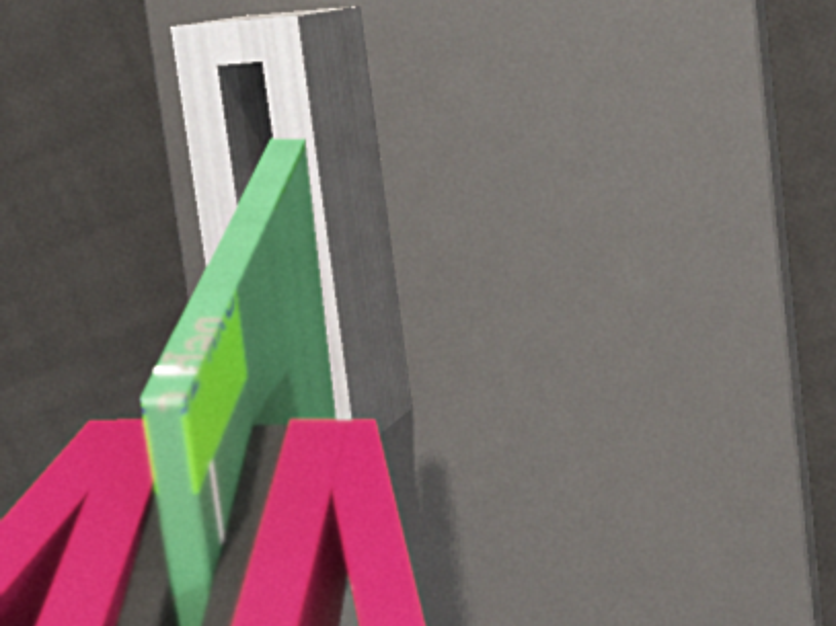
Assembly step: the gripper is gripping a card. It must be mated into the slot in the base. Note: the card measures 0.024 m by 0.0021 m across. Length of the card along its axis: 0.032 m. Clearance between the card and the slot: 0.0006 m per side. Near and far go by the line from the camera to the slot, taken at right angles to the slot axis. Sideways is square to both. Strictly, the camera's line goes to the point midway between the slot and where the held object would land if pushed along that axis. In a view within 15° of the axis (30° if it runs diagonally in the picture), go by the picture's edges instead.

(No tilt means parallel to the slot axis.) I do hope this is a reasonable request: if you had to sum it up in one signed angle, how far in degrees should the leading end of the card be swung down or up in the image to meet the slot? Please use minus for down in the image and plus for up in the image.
-19°
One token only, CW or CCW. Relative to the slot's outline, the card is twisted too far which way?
CW
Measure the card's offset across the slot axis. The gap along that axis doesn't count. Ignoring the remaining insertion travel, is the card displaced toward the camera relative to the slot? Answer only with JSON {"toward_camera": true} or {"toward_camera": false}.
{"toward_camera": true}
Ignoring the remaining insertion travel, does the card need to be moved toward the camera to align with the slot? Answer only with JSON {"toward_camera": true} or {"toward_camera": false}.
{"toward_camera": false}
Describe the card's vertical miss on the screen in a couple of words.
Too far down
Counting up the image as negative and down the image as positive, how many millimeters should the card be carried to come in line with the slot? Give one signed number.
-5 mm
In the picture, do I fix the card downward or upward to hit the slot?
Fix it upward in the picture.
